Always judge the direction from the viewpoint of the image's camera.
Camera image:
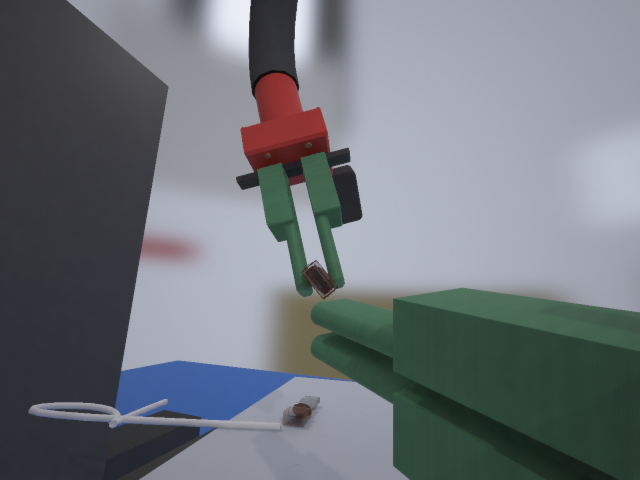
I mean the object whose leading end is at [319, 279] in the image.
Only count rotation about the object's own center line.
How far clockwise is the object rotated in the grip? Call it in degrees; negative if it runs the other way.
-26
